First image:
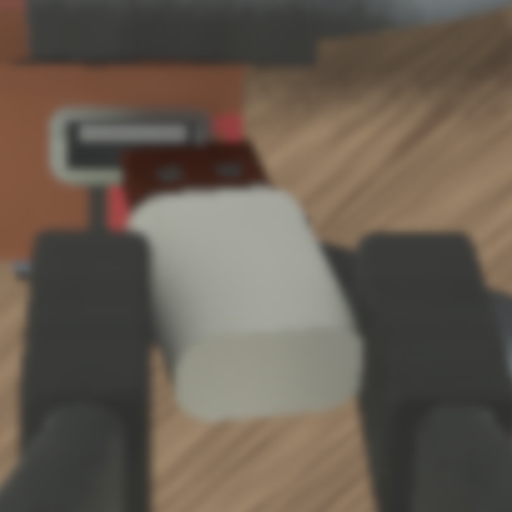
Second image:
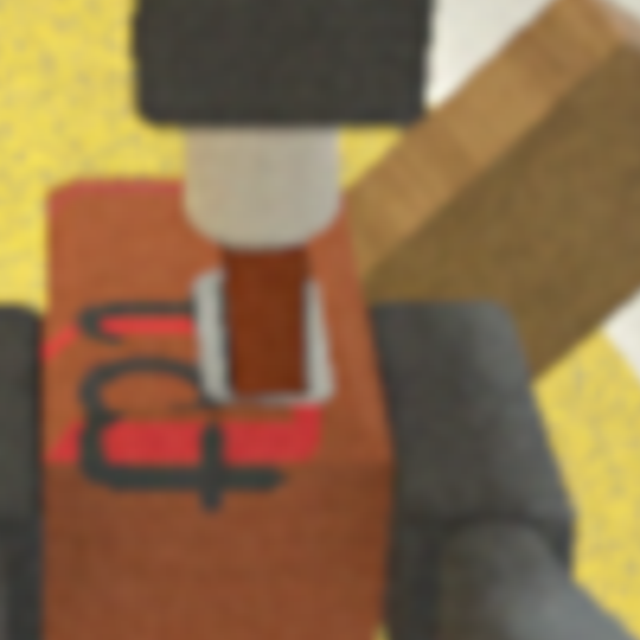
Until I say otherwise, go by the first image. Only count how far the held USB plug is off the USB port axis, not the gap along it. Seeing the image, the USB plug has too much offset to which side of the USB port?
The right
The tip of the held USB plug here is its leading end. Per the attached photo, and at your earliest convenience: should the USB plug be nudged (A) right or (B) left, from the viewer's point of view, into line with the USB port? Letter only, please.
B
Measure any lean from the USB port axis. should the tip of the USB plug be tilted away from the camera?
yes
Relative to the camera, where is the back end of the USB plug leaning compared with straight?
Away from the camera
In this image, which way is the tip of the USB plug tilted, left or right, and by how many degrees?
Left, 10 degrees
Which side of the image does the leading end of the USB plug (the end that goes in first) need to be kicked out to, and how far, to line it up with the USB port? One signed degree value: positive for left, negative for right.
-10°
